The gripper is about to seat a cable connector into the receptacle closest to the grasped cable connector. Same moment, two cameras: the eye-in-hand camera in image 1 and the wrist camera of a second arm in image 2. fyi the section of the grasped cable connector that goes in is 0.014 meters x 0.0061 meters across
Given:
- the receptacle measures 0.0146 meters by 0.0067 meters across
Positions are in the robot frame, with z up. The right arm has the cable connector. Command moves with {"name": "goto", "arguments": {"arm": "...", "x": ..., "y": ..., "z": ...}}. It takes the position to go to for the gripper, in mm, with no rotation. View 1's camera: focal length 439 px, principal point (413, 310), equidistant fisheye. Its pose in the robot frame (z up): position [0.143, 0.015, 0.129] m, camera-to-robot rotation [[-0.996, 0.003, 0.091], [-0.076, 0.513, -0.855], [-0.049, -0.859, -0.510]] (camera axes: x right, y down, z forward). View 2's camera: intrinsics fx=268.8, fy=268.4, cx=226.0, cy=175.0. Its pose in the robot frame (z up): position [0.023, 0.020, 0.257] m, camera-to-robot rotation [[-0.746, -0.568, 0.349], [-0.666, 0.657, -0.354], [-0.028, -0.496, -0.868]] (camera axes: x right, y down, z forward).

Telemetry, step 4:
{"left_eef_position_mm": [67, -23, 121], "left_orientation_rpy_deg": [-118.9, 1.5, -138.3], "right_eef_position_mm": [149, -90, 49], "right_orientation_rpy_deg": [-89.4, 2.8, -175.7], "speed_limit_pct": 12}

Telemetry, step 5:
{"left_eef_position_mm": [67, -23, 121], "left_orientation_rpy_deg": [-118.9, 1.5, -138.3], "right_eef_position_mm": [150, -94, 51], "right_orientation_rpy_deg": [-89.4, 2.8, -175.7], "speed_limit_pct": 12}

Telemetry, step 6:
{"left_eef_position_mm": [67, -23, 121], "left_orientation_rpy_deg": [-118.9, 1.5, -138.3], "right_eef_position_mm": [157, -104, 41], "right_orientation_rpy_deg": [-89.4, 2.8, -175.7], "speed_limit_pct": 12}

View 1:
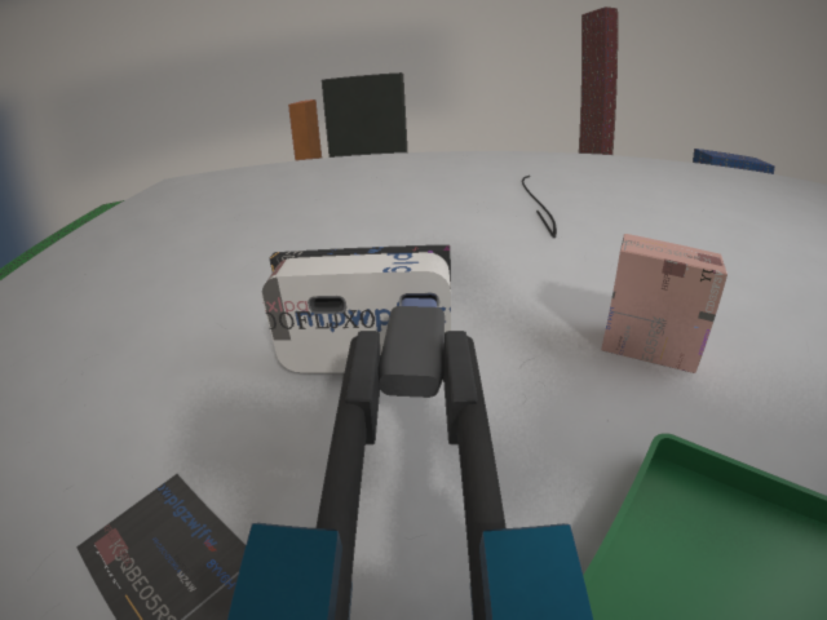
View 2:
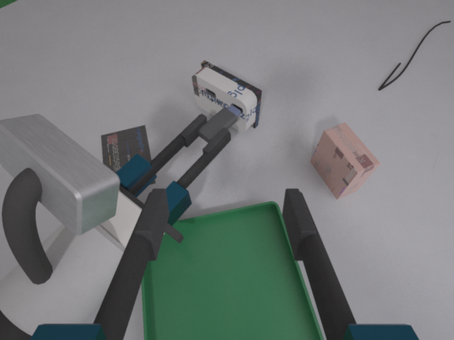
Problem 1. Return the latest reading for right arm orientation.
[-89.4, 2.8, -175.7]
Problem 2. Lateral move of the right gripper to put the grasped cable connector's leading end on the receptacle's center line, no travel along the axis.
{"name": "goto", "arguments": {"arm": "right", "x": 157, "y": -104, "z": 41}}
